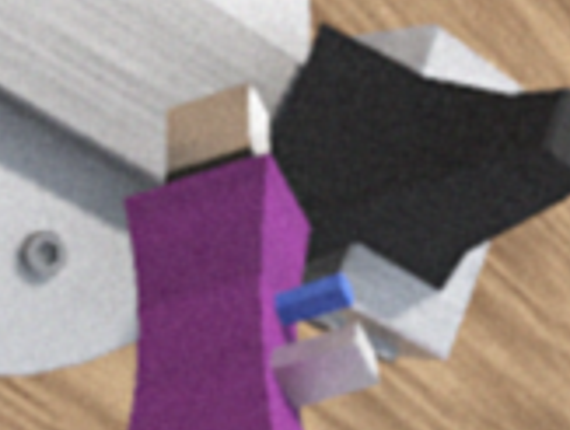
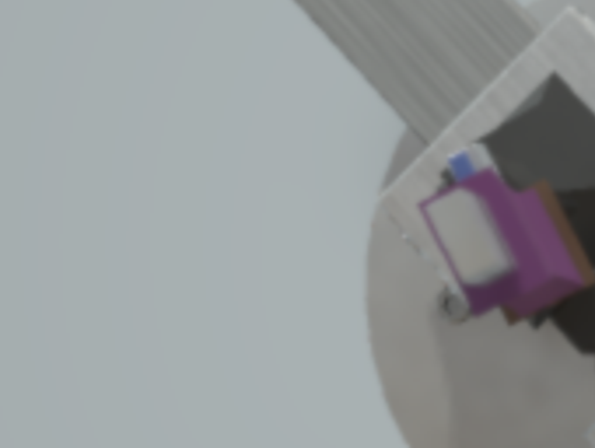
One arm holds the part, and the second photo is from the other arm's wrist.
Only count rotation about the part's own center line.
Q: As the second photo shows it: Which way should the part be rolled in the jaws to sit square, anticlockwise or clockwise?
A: Anticlockwise
